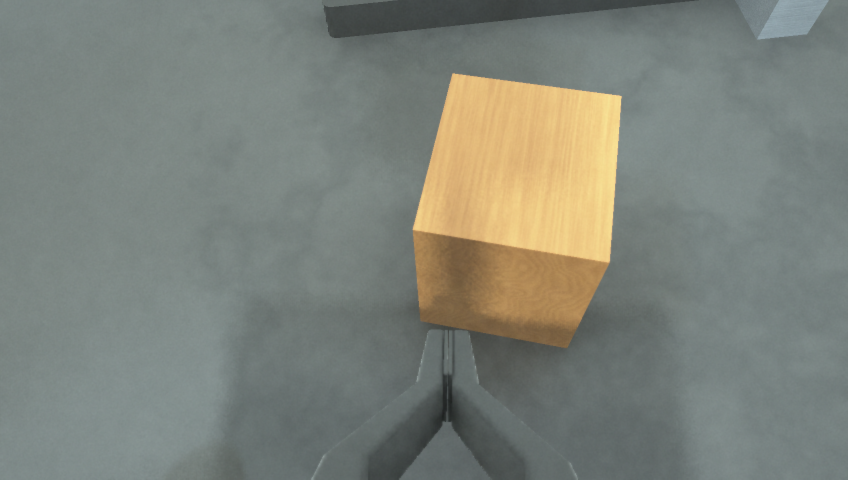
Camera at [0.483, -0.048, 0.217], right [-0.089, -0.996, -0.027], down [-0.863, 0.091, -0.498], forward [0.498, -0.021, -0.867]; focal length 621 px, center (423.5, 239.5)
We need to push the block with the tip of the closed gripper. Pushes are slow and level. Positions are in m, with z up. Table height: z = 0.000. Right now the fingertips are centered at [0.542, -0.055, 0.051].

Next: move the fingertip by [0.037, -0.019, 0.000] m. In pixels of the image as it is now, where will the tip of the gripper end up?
[497, 233]

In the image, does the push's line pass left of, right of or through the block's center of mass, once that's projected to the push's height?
Through it

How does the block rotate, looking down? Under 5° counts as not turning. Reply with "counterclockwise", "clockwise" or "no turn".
no turn
